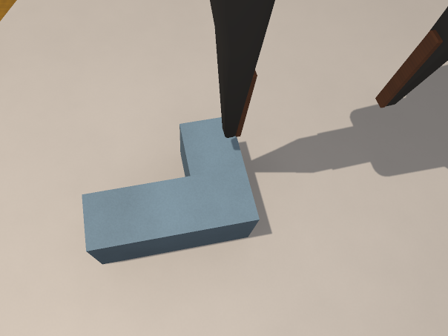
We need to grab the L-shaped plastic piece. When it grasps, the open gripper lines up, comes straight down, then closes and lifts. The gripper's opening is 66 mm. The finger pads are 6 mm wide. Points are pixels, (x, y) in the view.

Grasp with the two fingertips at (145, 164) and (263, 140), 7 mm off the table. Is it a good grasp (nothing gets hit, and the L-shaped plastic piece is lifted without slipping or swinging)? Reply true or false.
true
